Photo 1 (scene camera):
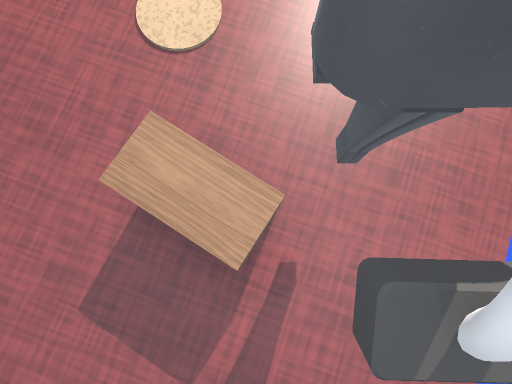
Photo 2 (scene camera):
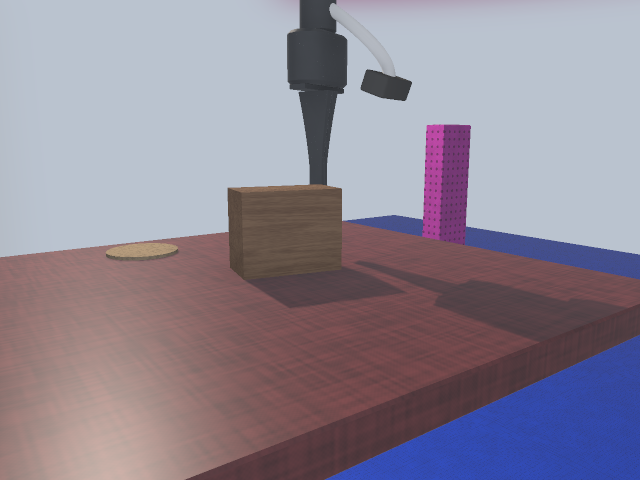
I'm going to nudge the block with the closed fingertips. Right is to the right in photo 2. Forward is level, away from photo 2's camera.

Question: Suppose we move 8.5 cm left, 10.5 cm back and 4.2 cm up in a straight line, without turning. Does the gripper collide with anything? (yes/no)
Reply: no
